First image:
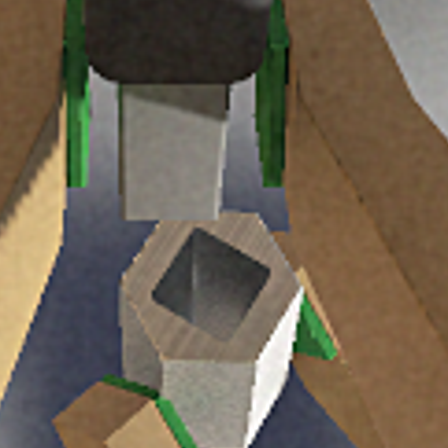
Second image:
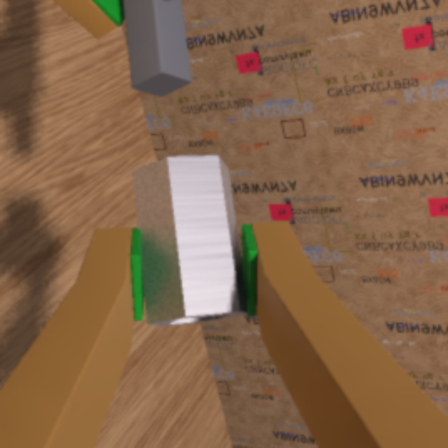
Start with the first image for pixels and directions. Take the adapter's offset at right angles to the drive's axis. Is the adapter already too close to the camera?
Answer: Yes

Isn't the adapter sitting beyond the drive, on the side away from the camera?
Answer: No

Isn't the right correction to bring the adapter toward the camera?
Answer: No

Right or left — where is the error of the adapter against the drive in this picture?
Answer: Right
